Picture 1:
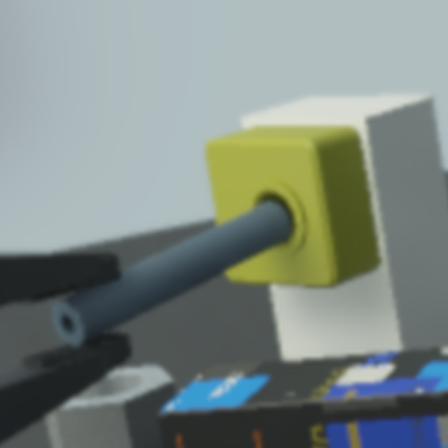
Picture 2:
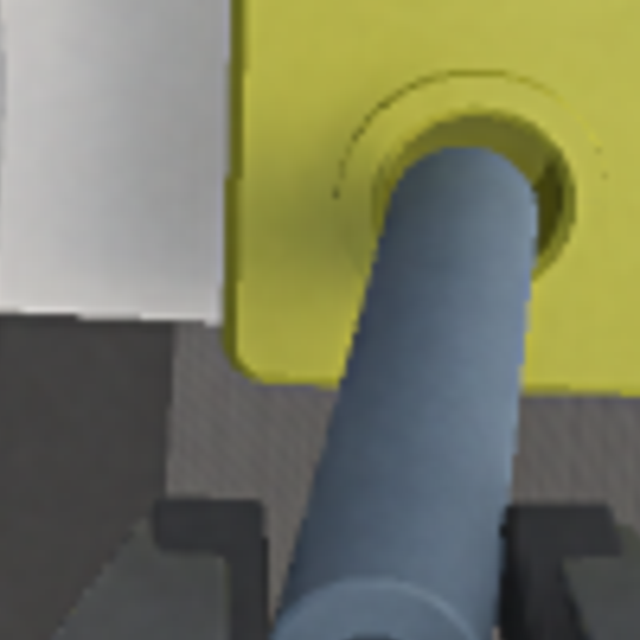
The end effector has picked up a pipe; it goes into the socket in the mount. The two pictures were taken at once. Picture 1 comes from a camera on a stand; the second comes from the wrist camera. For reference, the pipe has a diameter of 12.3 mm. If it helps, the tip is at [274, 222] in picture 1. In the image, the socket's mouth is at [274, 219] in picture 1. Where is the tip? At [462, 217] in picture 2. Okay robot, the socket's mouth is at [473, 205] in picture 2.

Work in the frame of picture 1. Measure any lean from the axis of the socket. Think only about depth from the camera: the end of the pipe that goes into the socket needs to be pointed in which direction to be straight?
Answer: Away from the camera
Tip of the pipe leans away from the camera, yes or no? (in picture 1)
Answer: No
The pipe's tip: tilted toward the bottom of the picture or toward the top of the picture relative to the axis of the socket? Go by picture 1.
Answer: up
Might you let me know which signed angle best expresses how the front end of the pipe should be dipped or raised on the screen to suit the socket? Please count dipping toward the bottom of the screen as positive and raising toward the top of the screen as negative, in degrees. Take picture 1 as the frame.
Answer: +5°
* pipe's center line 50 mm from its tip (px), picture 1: [142, 287]
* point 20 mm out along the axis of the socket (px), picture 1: [222, 237]
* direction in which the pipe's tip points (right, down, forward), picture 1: [0.58, -0.34, 0.74]
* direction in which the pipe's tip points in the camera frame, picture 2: [0.17, -0.15, 0.97]
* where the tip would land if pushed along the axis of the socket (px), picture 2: [462, 214]
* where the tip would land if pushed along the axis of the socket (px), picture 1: [276, 222]
